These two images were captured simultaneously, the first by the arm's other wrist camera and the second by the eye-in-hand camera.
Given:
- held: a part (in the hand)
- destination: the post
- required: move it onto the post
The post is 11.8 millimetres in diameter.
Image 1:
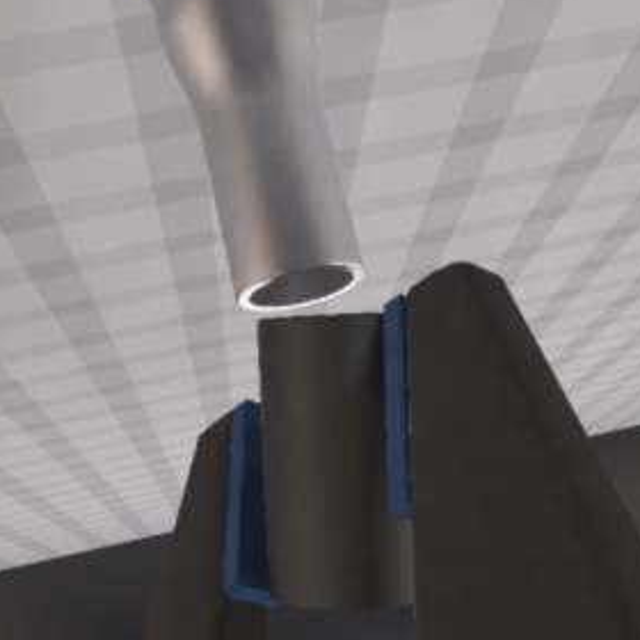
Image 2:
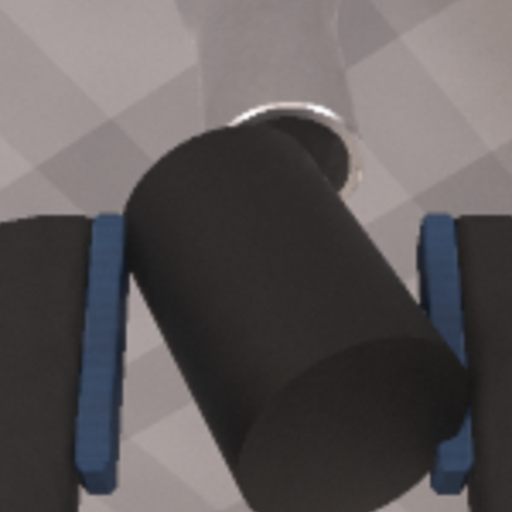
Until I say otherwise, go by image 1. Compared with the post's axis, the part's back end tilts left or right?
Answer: Left

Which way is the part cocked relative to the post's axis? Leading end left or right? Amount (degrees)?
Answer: Right, 10.7°

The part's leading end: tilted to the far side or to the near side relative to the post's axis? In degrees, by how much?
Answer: Near side, 14.0°

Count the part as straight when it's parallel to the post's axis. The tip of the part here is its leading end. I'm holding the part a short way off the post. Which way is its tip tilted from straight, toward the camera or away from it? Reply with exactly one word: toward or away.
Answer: toward

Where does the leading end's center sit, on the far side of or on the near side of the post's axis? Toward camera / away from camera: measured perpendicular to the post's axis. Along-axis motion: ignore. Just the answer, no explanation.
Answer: Near side

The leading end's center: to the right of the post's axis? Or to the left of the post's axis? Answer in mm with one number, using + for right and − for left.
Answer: 3.3

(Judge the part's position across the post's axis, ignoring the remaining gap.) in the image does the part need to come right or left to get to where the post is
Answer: left
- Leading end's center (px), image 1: [346, 314]
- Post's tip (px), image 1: [301, 288]
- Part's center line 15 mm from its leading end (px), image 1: [354, 492]
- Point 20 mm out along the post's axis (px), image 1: [353, 511]
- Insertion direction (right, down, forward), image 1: [-0.23, -0.93, 0.29]
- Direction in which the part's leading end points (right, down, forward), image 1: [-0.05, -1.00, 0.05]
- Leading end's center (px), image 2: [220, 212]
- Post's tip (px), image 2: [285, 169]
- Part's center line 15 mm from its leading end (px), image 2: [303, 349]
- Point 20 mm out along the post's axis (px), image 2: [314, 367]
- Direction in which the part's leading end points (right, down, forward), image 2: [-0.38, -0.53, 0.76]
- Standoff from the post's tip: 4.3 mm
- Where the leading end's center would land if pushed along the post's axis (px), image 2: [216, 175]
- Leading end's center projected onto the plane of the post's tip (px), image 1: [334, 267]
